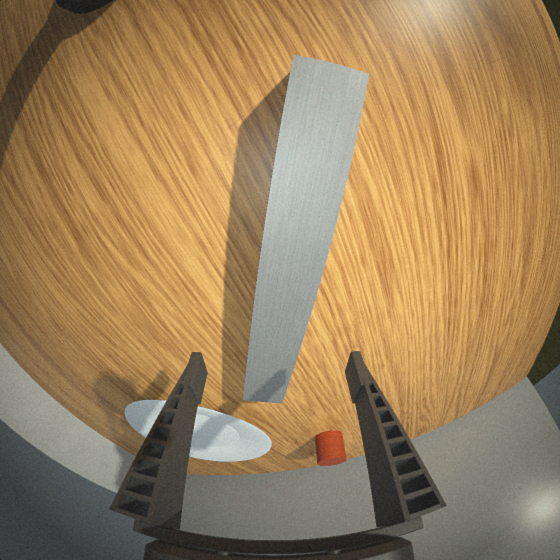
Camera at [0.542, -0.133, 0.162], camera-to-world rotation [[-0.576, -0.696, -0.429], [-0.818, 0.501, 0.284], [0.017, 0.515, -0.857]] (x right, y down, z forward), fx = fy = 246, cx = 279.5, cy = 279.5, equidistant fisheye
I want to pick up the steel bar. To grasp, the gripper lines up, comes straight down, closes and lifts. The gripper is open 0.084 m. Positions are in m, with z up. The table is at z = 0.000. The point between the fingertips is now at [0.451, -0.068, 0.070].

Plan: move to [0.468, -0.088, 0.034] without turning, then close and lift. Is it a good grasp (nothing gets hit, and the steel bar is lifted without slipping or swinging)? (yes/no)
no

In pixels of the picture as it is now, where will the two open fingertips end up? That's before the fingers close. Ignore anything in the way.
[220, 292] and [350, 291]

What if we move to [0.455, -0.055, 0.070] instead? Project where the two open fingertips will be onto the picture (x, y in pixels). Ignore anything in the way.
[186, 365] and [324, 367]

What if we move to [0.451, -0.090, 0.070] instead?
[231, 349] and [380, 345]

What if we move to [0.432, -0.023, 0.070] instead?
[183, 395] and [299, 400]

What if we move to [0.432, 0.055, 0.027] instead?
[149, 378] and [226, 385]
